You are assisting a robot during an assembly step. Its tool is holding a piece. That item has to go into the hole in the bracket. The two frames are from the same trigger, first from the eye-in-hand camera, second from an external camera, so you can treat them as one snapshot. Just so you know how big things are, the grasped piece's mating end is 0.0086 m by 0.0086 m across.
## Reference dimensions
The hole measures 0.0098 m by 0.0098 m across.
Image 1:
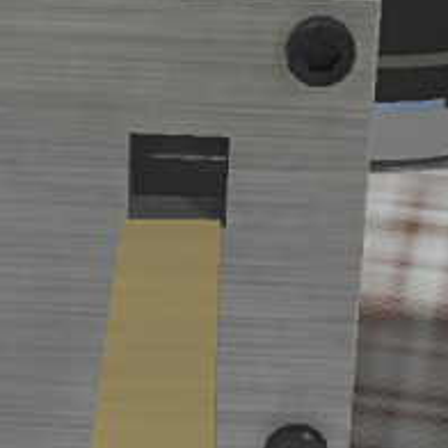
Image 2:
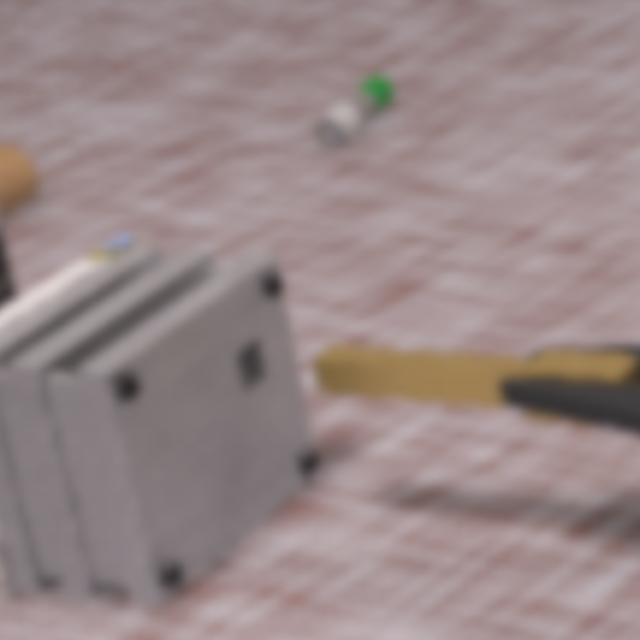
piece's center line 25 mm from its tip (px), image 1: [159, 407]
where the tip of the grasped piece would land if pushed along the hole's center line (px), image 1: [178, 176]
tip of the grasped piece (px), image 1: [171, 262]
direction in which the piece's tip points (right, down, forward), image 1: [0.02, -0.36, 0.93]
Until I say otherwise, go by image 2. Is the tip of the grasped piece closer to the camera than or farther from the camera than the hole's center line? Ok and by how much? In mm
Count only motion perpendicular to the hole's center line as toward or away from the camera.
0 mm
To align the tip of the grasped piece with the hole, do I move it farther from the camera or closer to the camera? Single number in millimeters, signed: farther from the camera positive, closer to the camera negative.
0
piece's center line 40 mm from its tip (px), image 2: [482, 380]
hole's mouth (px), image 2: [251, 365]
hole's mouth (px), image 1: [177, 180]
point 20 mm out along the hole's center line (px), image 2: [328, 371]
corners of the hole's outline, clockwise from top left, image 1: [129, 132], [229, 136], [225, 228], [127, 224]
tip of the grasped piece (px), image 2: [323, 368]
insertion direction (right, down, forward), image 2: [-0.94, -0.11, 0.32]
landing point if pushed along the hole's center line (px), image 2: [250, 363]
